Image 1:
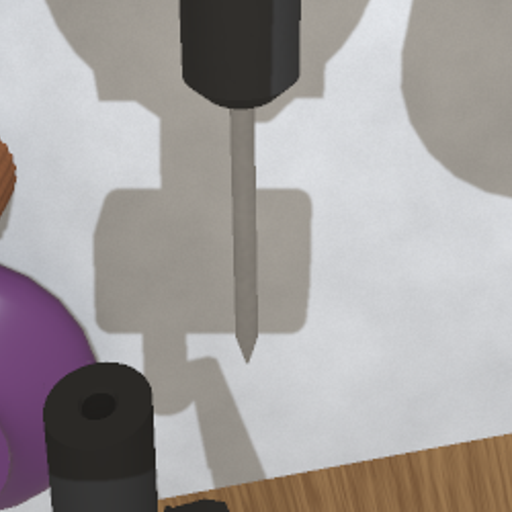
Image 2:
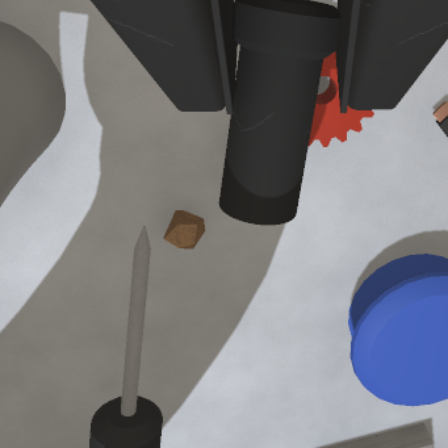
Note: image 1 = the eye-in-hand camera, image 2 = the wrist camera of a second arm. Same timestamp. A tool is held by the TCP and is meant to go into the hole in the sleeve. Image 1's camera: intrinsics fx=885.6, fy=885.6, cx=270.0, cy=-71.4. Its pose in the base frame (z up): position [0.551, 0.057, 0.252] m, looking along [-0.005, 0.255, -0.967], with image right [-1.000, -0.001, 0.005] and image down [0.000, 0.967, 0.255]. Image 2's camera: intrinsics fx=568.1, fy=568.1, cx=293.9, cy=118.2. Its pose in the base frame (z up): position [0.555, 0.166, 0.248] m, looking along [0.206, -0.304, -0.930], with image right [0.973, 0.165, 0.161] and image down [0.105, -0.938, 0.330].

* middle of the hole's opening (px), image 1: [98, 403]
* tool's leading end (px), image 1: [247, 362]
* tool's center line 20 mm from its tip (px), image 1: [243, 197]
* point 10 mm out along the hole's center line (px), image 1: [92, 324]
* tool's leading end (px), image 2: [144, 226]
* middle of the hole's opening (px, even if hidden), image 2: [258, 207]
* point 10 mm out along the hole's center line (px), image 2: [248, 268]
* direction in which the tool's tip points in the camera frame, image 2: [0.15, -0.96, -0.25]
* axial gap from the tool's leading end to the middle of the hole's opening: 4.6 mm
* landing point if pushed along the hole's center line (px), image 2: [147, 196]
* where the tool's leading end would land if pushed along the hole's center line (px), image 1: [247, 397]
